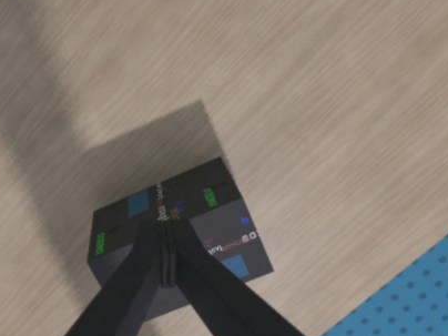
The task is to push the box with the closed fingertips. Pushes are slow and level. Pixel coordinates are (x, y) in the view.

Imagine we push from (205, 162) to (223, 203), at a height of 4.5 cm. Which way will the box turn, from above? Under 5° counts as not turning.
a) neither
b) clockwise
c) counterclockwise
b
